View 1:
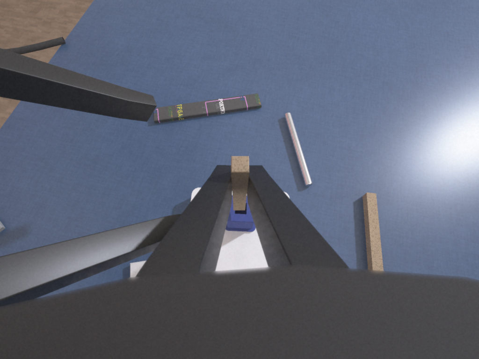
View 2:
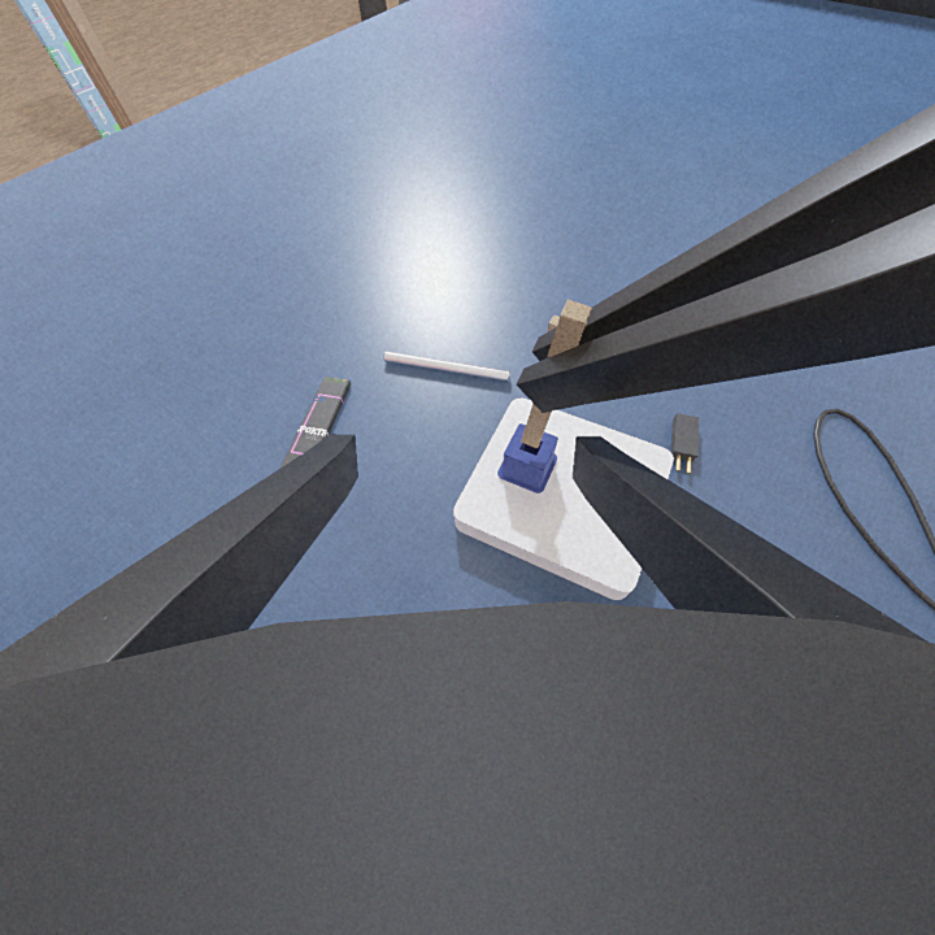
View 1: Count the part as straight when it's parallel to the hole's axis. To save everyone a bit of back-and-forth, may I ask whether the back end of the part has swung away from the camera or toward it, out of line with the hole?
Toward
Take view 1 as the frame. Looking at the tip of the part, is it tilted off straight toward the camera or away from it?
Away
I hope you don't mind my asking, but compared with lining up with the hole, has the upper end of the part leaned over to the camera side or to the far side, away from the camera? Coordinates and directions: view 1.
Camera side
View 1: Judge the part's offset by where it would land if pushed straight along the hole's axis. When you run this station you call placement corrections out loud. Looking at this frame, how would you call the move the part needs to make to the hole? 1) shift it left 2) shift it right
2
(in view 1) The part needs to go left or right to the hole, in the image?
Right
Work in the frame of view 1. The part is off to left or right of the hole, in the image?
Left
